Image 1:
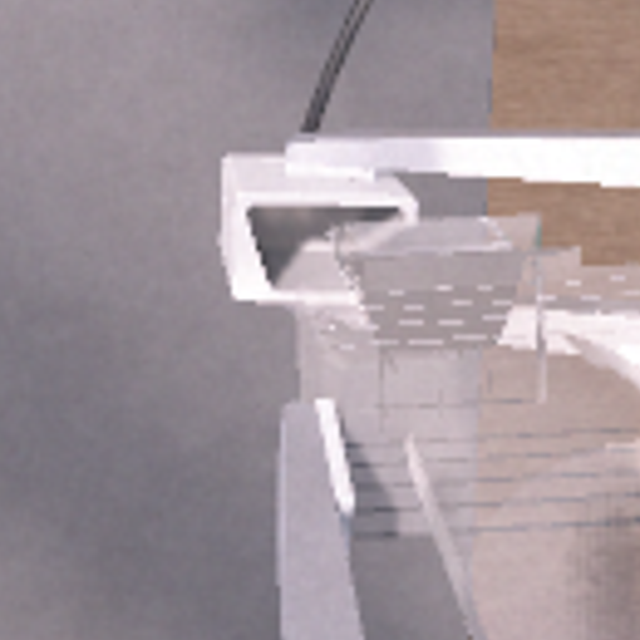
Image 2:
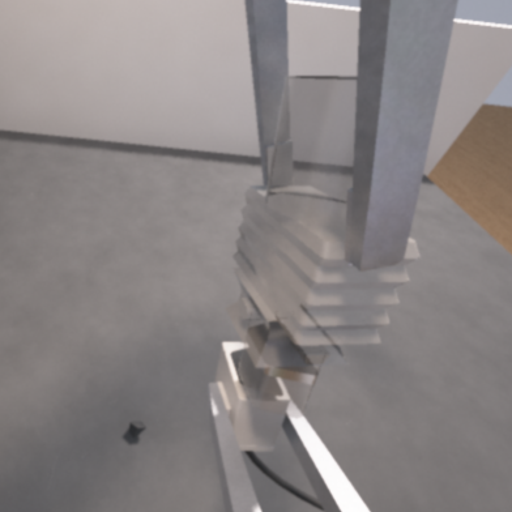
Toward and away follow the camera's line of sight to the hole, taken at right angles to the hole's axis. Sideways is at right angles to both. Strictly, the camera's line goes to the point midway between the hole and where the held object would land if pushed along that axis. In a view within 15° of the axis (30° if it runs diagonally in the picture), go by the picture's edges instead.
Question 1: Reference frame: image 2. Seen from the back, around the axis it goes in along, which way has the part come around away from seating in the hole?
Counterclockwise
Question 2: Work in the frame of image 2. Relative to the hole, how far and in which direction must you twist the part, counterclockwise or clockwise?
Twist it 4.8° clockwise.
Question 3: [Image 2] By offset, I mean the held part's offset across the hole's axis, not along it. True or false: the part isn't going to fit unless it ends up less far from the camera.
False
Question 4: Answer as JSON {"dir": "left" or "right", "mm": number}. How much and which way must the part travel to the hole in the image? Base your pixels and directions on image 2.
{"dir": "left", "mm": 6.3}
